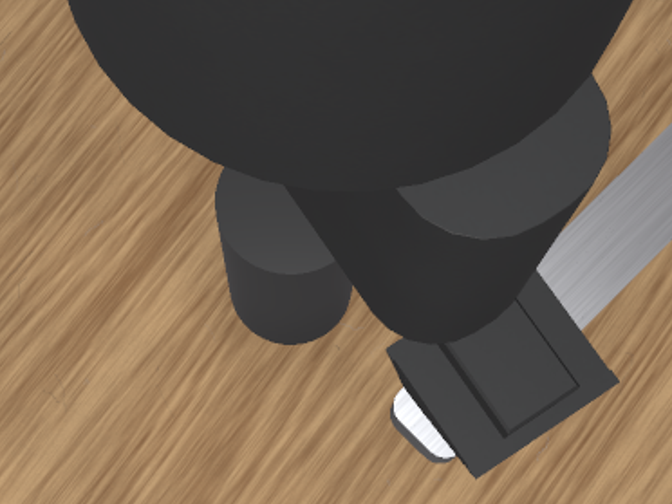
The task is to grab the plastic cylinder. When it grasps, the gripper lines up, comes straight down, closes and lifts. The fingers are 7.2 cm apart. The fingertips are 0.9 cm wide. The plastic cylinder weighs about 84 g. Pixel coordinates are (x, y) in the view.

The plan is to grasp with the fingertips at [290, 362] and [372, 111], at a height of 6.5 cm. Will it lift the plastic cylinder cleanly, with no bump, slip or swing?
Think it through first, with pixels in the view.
Way in: clear.
The fingers overlap it by 1.8 cm from their tips.
Width at the pads: 3.4 cm
Once gripped, the pads press on it about 15° from head-on.
Weight: about 84 g
Center of mass: [290, 247], 1.1 cm horizontally from the middle of where it's gripped
The pads can hold that.
Answer: Yes
